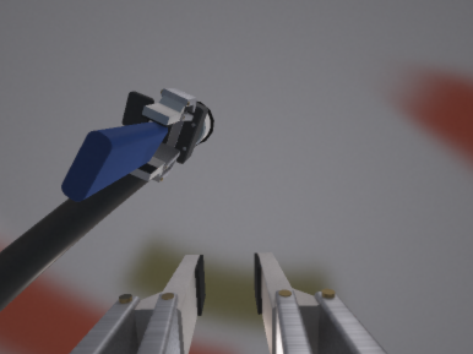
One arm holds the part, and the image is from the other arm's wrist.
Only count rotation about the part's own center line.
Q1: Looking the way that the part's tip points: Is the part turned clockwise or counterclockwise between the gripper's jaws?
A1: Counterclockwise
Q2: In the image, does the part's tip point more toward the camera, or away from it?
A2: Toward
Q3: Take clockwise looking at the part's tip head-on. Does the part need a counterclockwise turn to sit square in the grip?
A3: Yes
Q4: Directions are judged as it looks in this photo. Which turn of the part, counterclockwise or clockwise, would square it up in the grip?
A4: Counterclockwise
